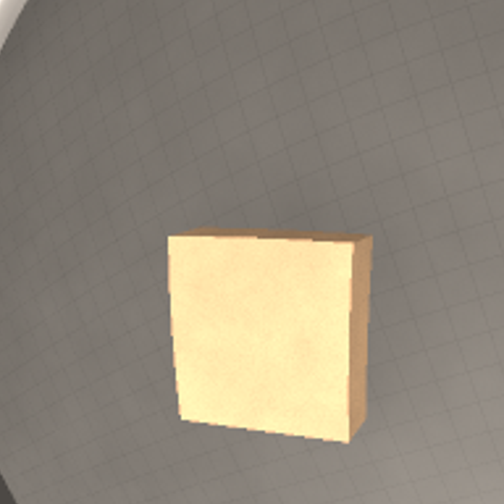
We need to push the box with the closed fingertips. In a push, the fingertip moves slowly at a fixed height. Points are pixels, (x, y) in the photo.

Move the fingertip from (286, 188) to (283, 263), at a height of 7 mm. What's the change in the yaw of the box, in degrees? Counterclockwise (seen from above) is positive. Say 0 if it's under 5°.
0
